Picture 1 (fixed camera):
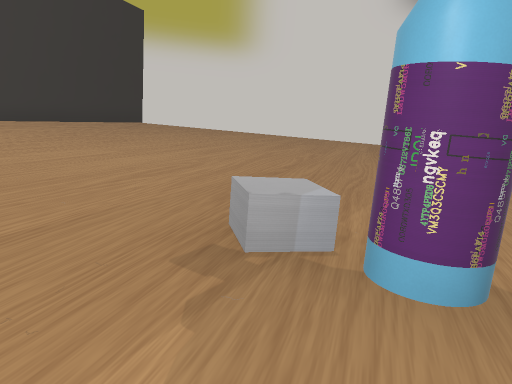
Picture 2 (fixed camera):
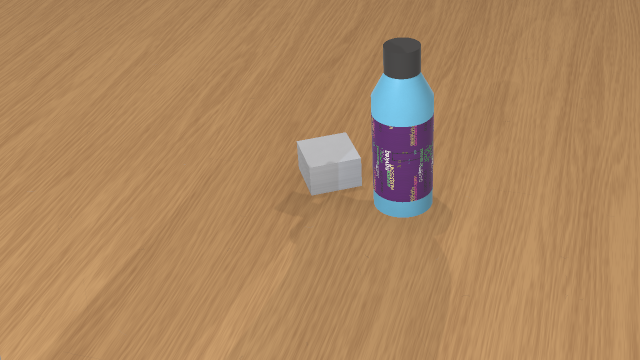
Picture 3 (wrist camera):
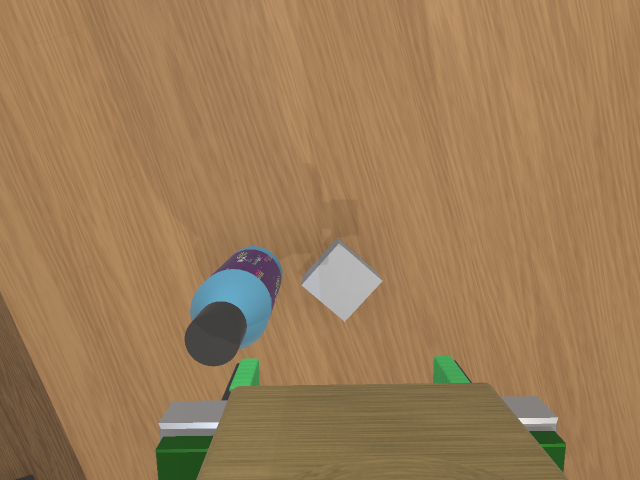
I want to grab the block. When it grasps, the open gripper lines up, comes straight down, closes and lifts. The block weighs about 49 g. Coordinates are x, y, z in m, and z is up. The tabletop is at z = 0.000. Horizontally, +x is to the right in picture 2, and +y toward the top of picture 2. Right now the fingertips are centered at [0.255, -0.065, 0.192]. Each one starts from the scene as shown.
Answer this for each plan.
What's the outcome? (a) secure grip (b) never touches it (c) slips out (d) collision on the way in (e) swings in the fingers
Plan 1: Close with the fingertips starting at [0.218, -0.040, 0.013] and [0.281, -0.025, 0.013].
a
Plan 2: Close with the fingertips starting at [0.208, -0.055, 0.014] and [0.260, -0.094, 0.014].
c
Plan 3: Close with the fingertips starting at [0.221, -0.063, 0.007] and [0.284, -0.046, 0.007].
a
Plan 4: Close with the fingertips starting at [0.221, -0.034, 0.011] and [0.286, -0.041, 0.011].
a
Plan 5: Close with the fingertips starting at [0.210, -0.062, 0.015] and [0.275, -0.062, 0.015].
d
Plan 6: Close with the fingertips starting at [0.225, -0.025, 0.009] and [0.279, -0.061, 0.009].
d
